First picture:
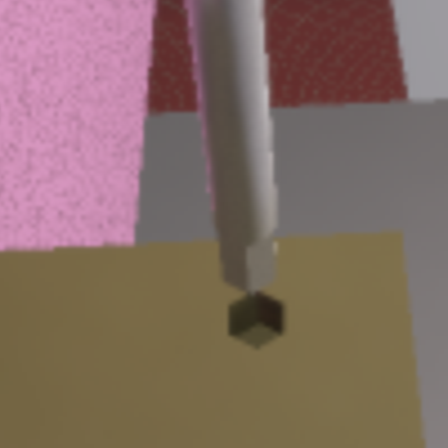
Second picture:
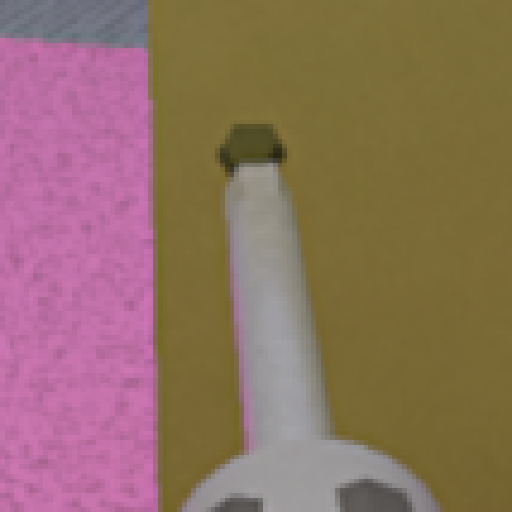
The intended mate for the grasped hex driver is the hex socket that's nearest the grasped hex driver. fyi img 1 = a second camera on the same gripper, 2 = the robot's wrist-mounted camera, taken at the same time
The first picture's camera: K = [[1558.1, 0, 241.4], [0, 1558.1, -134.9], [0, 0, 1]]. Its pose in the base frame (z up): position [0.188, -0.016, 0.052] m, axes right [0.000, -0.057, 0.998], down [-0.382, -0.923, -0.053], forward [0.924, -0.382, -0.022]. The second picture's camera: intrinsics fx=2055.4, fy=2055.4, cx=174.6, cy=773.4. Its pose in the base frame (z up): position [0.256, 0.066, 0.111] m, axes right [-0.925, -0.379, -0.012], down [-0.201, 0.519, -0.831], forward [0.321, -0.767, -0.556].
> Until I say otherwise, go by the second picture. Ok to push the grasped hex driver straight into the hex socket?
Yes. It's lined up and straight, so push it straight in.
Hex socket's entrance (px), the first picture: (256, 318)
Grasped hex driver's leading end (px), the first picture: (249, 269)
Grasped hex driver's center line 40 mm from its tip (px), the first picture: (227, 32)
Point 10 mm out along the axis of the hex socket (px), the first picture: (252, 271)
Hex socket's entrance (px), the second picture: (252, 154)
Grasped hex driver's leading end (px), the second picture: (257, 191)
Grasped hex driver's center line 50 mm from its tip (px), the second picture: (285, 403)
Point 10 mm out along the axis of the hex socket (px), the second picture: (256, 186)
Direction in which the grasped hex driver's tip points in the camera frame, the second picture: [-0.01, -0.56, 0.83]
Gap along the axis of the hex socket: 11 mm
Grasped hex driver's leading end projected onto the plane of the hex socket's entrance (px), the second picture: (252, 157)
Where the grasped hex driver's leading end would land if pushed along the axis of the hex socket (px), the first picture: (254, 319)
